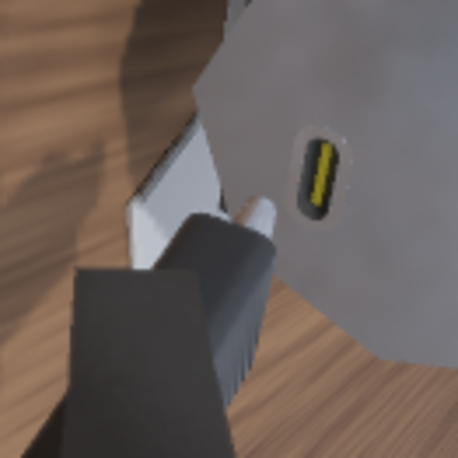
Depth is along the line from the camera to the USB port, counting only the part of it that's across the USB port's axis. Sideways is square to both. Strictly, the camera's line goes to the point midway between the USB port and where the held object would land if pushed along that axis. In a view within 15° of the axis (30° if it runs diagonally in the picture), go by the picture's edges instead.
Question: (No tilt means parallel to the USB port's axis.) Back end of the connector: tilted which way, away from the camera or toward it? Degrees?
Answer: Toward the camera, 4°
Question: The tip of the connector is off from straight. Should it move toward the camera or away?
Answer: toward
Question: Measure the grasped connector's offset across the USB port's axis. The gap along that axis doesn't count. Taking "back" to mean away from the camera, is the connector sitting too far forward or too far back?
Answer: too far forward
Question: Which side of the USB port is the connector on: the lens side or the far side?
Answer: the lens side
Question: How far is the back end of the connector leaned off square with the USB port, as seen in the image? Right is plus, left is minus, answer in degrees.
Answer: 5°
